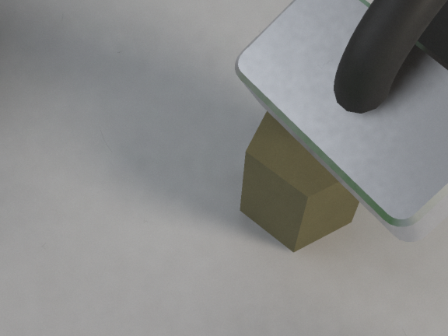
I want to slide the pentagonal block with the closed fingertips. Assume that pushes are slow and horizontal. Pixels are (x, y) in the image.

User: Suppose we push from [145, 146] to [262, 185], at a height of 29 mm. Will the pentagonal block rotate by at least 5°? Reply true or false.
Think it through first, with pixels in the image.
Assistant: In the image, it goes mostly right.
The center of mass is at [302, 173]. Projected to the push's height, it's at [305, 163].
The push's line passes below the center of mass.
Pushing right, below the center of mass, turns it counterclockwise.
Answer: true
